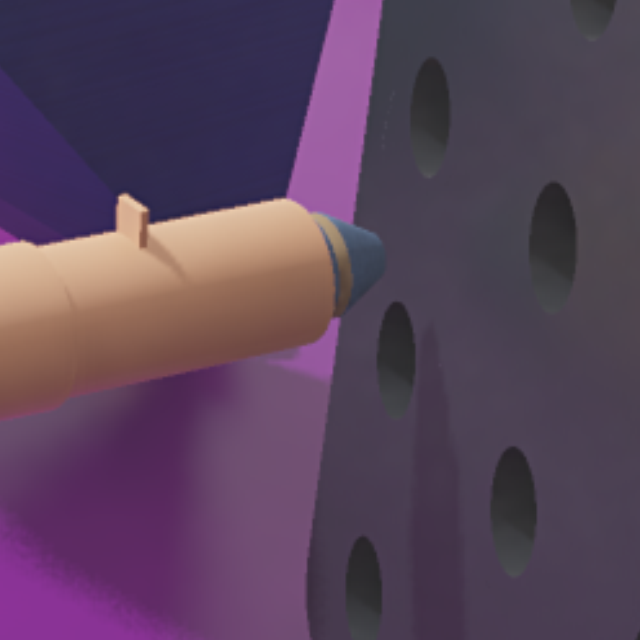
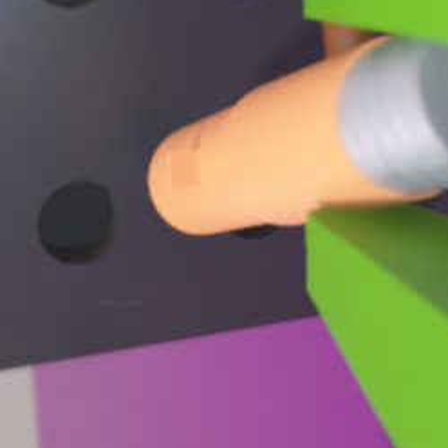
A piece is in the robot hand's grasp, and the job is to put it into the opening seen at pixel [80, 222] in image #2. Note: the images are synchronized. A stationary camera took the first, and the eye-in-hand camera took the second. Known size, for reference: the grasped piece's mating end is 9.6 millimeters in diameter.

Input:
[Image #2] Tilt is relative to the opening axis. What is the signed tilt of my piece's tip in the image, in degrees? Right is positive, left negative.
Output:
-4.7°
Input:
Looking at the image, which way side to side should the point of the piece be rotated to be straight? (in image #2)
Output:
Right
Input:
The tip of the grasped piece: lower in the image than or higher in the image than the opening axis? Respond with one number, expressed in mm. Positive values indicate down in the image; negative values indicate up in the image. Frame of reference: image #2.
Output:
-4.8
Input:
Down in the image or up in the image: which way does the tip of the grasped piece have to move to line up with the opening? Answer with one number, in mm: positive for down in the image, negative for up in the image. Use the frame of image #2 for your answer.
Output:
+4.8
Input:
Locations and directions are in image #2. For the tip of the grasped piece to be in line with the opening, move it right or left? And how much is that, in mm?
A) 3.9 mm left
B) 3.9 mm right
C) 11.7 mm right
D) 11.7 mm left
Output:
D
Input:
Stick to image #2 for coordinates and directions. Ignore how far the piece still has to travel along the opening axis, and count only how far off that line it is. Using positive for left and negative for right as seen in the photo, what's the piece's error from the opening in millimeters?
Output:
-11.7 mm
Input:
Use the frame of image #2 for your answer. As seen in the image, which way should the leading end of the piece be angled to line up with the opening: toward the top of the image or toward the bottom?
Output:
top
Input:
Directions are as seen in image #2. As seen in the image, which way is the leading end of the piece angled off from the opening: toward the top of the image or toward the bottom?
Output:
bottom
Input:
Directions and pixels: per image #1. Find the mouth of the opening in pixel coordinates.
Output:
(429, 117)
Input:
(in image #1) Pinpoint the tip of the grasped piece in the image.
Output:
(373, 255)
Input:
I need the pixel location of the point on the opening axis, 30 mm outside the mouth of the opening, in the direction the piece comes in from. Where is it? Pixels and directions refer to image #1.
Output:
(111, 108)
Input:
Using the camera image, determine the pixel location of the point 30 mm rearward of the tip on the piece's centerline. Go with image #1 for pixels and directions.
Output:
(85, 315)
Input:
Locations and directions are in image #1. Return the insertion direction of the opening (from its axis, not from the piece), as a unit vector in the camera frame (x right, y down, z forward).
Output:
[0.96, 0.04, 0.29]
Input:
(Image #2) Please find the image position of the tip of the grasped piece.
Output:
(179, 186)
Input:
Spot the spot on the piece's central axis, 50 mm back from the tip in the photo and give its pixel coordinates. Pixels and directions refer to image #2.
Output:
(351, 133)
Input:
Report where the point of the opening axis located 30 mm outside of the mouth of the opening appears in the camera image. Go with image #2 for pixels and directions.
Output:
(130, 290)
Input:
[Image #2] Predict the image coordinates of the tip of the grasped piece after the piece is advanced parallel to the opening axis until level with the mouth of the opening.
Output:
(169, 177)
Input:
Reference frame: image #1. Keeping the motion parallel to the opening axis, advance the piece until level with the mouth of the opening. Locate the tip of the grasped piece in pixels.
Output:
(427, 256)
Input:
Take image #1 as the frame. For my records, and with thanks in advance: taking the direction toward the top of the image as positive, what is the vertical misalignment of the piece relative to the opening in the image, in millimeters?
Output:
-12.7 mm
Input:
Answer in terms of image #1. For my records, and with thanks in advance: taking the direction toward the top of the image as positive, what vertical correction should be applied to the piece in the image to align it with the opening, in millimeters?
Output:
+12.7 mm
